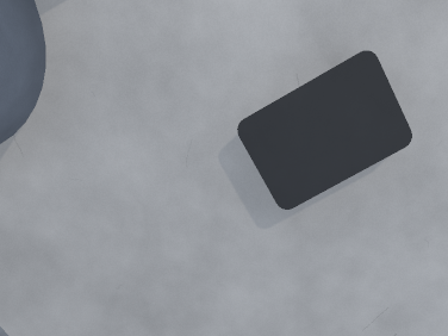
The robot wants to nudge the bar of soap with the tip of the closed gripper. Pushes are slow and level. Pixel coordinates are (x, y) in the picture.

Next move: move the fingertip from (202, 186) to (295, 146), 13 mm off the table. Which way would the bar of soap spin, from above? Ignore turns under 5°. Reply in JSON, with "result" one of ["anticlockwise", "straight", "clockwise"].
{"result": "straight"}
